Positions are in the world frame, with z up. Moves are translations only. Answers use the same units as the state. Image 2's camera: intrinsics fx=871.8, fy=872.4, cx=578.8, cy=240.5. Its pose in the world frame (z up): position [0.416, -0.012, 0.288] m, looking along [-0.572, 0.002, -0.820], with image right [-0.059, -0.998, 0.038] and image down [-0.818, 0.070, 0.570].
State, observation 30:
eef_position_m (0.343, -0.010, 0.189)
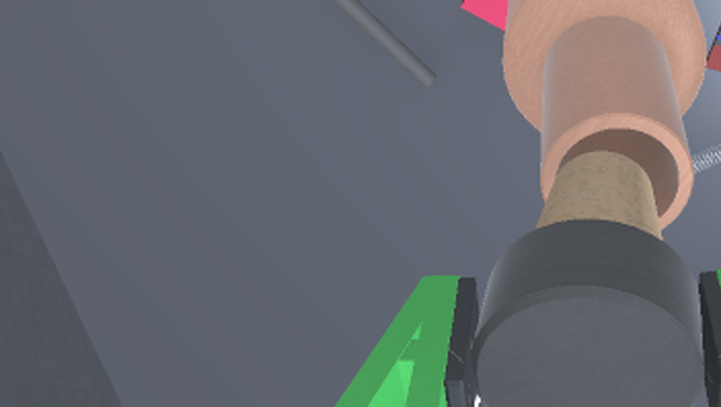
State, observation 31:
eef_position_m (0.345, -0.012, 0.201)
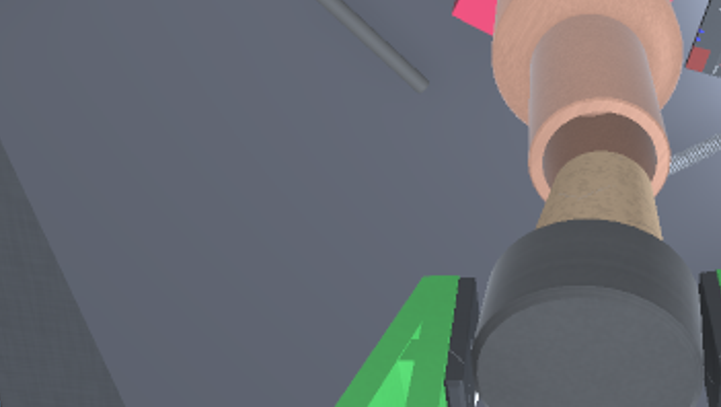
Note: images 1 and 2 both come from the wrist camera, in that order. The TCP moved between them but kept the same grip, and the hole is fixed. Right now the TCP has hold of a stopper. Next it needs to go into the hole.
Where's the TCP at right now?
(0.345, -0.012, 0.201)
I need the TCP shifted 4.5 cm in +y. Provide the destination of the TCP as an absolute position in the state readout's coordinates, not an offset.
(0.345, 0.033, 0.201)
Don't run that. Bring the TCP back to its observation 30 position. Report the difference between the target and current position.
(-0.002, 0.002, -0.012)
